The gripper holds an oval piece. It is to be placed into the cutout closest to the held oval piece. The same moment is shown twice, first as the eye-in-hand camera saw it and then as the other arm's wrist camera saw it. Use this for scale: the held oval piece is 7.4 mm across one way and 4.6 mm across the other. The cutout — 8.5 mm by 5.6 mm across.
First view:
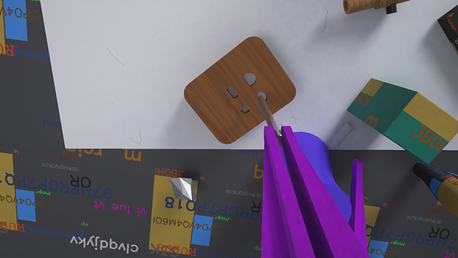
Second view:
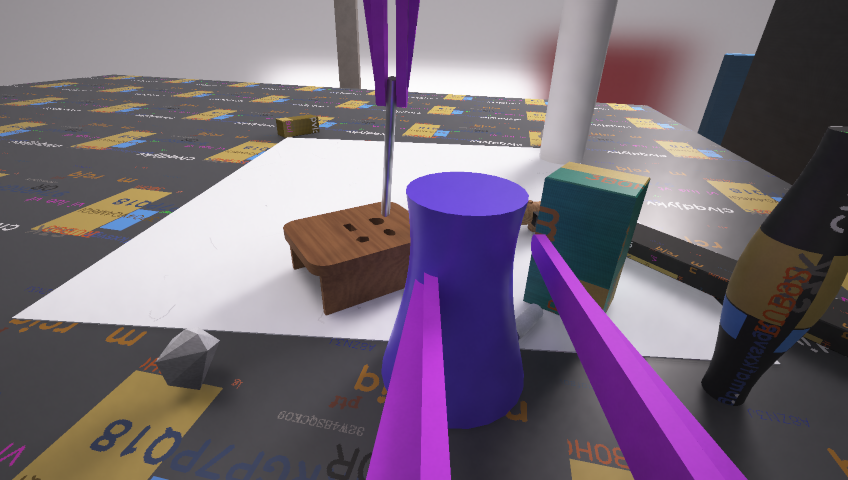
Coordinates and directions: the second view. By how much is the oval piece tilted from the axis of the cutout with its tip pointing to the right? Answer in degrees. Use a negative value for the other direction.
-4
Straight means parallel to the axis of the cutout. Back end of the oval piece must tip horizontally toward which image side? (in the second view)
Left
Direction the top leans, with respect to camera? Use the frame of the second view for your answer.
Toward the camera.
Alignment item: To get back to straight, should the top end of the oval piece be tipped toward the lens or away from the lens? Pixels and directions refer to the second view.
The top end should be tipped 8° away from the lens.
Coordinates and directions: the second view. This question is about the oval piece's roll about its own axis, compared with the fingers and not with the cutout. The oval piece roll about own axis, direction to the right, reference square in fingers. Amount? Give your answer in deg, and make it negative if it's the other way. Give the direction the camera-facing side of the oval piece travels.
2
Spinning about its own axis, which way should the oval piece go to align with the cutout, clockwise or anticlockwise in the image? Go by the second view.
It should go anticlockwise.
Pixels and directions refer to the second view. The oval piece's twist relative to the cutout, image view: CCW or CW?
CW
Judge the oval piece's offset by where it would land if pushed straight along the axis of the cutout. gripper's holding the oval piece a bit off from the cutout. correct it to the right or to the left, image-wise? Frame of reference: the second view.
to the right
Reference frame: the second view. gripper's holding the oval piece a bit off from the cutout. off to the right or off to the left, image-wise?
to the left
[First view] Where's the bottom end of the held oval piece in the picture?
[260, 100]
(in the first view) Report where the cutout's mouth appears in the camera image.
[262, 96]
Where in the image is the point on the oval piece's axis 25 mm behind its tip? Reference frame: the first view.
[266, 112]
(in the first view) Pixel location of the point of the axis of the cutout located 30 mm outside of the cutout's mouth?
[265, 105]
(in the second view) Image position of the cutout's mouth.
[389, 232]
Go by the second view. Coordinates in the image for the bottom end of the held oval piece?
[385, 213]
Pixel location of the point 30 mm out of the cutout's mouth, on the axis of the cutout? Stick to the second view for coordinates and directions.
[388, 179]
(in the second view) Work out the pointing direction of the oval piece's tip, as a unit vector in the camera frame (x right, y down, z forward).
[-0.10, 0.81, 0.57]
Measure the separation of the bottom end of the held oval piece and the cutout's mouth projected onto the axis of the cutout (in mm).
11.0
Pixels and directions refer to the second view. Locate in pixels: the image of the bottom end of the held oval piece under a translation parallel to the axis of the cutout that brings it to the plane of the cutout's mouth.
[385, 232]
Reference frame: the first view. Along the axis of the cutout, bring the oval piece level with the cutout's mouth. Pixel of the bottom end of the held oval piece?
[259, 97]
